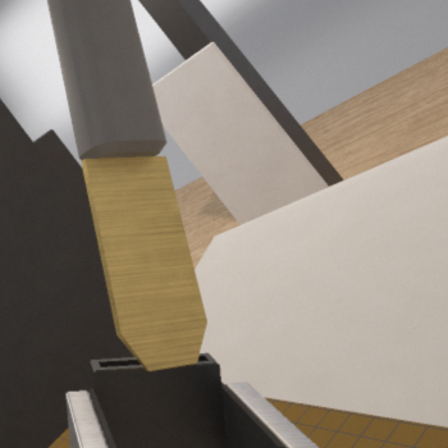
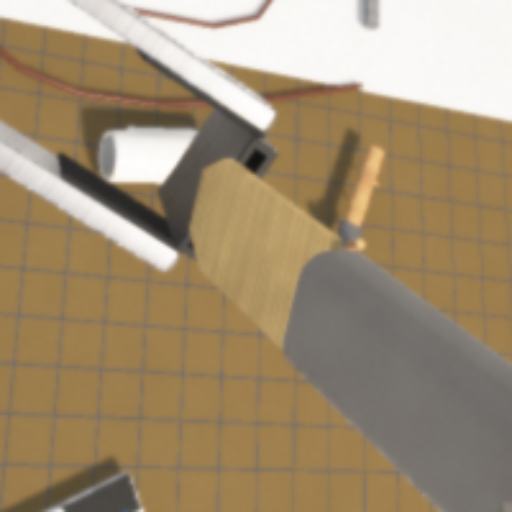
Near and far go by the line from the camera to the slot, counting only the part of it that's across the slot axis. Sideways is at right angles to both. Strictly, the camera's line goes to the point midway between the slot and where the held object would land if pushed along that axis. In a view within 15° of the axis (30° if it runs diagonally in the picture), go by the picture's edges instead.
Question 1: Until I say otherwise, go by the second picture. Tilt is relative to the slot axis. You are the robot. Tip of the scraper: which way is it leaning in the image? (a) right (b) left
b
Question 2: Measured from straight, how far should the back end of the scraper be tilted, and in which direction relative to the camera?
16.1°, toward the camera
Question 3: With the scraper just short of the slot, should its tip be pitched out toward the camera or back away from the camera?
Back away from the camera
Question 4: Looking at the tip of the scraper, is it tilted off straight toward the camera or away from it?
Toward
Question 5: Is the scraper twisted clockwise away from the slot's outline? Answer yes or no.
No
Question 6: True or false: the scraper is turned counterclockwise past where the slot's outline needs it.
True
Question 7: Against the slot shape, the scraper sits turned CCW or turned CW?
CCW
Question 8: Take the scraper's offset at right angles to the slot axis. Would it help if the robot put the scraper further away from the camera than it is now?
Yes
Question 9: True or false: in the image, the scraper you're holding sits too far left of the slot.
True
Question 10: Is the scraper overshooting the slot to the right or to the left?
left
